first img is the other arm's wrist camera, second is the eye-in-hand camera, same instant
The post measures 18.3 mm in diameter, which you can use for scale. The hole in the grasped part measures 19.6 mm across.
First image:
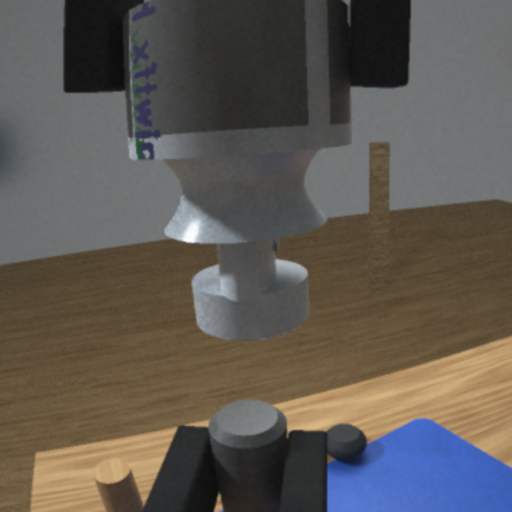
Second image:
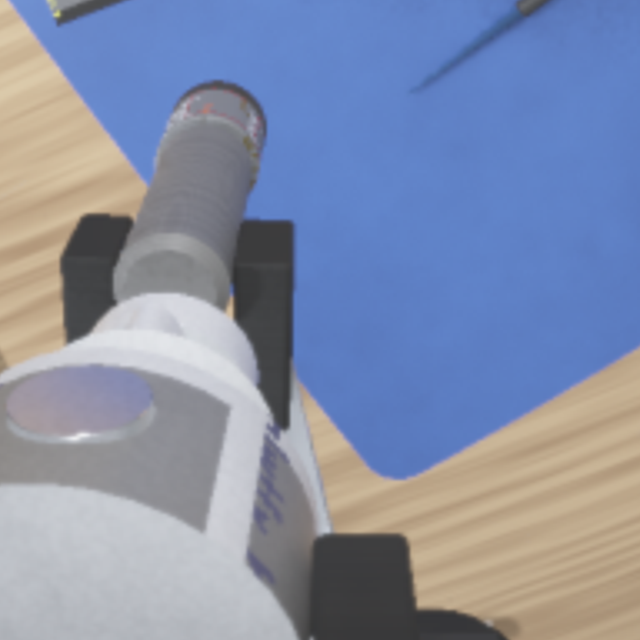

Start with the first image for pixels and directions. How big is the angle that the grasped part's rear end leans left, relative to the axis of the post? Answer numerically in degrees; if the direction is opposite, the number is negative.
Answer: 1

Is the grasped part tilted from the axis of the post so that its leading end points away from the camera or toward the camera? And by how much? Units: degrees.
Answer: Toward, 1 degree

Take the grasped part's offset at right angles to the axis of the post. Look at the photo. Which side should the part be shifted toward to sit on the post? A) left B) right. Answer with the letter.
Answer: A

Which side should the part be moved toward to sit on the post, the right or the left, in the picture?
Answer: left
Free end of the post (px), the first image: (246, 416)
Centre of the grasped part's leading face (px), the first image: (253, 316)
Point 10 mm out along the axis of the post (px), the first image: (243, 379)
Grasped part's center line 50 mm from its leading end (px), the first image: (237, 65)
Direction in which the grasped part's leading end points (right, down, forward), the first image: [0.03, 0.96, 0.29]
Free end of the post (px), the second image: (169, 293)
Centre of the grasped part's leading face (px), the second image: (170, 371)
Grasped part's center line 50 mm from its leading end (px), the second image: (96, 607)
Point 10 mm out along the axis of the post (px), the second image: (161, 322)
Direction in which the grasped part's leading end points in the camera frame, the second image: [0.05, -0.26, 0.96]
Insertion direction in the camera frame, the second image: [0.02, -0.28, 0.96]
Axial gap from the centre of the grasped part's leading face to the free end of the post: 25.2 mm
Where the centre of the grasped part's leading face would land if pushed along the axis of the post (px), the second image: (190, 291)
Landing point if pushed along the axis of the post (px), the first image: (260, 416)

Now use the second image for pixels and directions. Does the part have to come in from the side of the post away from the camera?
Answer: No

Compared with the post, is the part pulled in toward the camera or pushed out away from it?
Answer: Pulled in

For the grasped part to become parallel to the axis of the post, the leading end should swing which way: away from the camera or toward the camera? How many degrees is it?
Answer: Toward, 1 degree
